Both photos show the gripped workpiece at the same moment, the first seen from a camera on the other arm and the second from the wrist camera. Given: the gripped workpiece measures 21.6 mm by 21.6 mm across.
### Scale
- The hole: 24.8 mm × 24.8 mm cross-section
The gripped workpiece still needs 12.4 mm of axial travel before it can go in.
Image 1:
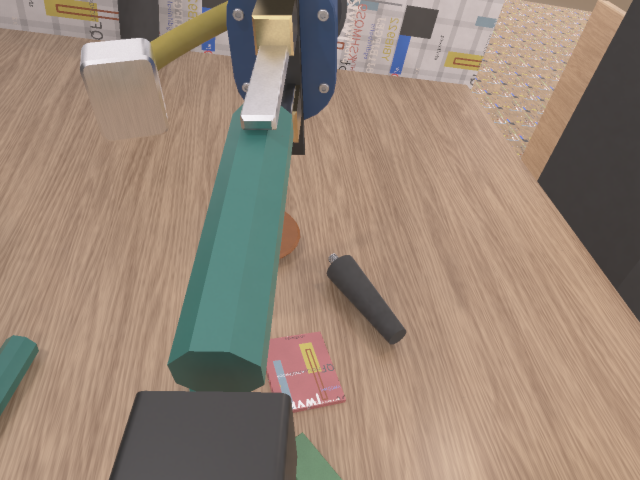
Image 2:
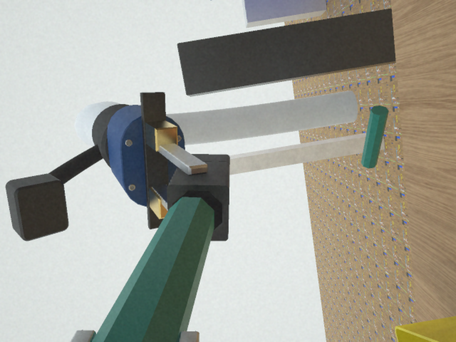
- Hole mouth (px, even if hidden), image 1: (223, 428)
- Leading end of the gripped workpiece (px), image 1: (217, 375)
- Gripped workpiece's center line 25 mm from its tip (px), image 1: (232, 290)
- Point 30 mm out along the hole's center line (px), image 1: (242, 320)
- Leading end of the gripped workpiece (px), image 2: (192, 218)
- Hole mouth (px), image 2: (198, 213)
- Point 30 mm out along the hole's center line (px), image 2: (192, 241)
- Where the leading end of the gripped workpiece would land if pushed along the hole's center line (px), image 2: (194, 207)
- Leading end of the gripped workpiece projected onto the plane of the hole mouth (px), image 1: (207, 424)
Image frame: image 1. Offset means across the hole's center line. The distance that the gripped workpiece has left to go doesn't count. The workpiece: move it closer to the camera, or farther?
Farther
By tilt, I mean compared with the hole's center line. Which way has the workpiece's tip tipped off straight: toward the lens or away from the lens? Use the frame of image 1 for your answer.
Away from the lens, by 4°.
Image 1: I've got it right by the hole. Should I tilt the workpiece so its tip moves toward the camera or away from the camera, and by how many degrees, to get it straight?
Tip toward the camera, 4°
